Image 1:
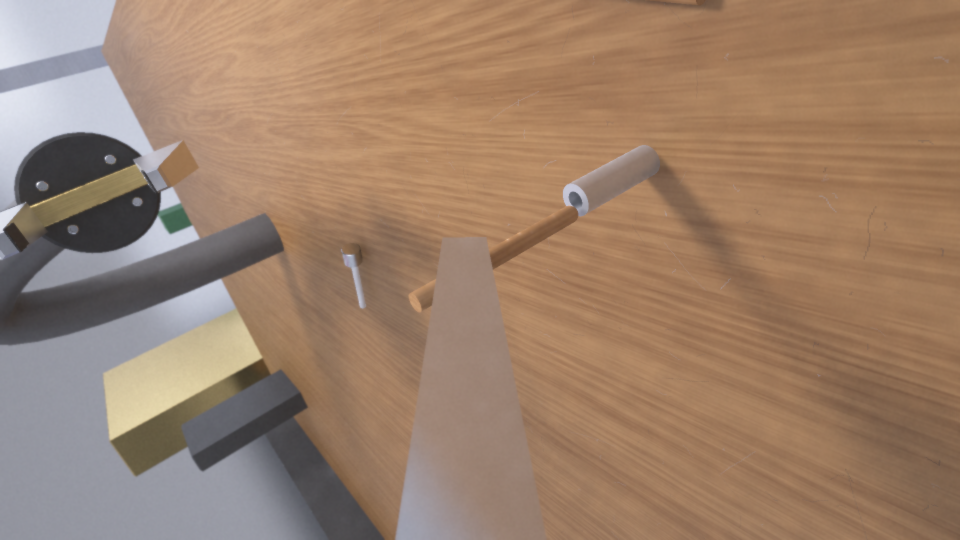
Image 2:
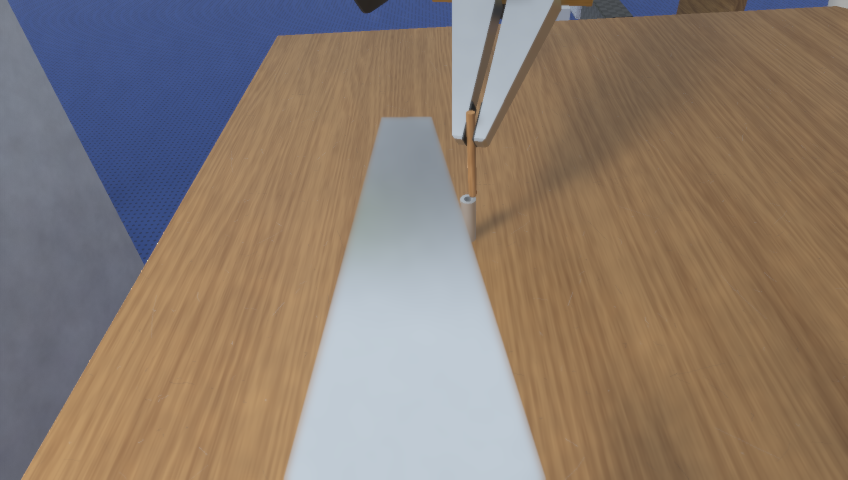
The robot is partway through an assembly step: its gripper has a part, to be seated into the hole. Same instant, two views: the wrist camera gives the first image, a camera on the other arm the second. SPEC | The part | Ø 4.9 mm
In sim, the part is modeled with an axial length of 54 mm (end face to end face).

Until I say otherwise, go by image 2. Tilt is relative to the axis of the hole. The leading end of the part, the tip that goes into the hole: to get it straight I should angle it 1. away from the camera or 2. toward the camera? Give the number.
1

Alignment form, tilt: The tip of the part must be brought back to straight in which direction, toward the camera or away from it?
The tip must be brought back 3° away from the camera.

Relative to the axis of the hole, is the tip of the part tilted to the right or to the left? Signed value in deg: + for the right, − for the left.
1

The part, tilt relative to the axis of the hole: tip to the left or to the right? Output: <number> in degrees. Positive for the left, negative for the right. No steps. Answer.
-1

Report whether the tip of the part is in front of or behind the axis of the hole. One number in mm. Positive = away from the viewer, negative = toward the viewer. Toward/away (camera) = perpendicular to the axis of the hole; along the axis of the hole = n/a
1

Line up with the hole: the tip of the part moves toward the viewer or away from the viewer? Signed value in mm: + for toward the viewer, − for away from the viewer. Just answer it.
1
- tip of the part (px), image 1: [575, 211]
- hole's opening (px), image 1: [575, 200]
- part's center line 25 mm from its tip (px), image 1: [508, 249]
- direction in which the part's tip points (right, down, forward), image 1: [0.75, -0.43, 0.49]
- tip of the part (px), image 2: [472, 196]
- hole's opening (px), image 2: [468, 199]
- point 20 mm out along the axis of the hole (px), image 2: [468, 170]
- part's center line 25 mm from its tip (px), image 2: [471, 159]
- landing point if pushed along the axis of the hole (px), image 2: [472, 198]
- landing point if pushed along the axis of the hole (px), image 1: [578, 209]
